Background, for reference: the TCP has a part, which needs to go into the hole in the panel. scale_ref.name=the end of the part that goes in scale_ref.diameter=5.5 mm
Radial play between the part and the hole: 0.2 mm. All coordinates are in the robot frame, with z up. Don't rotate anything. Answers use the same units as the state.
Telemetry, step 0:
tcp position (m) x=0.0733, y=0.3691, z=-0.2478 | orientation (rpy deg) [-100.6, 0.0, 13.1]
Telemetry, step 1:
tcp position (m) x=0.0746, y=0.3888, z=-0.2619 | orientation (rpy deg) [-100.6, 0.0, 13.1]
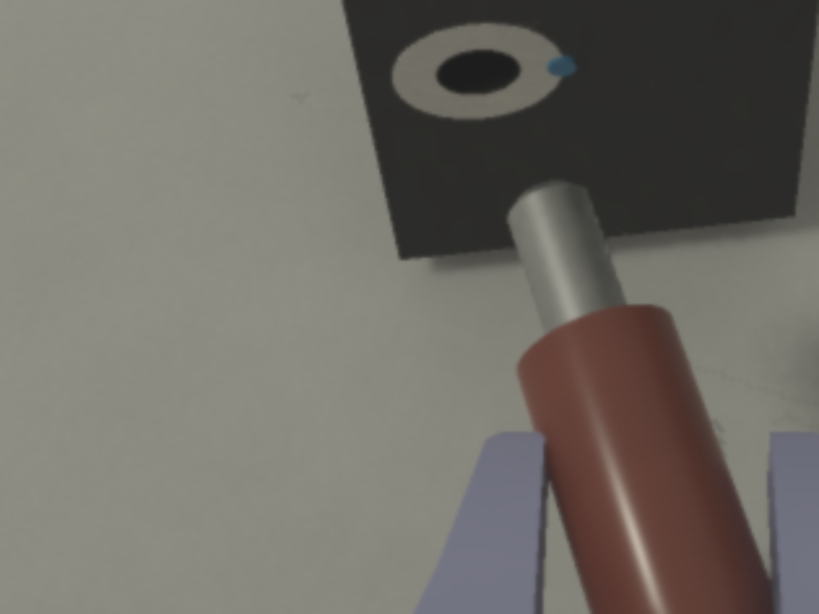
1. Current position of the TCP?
x=0.0746, y=0.3888, z=-0.2619

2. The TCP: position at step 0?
x=0.0733, y=0.3691, z=-0.2478
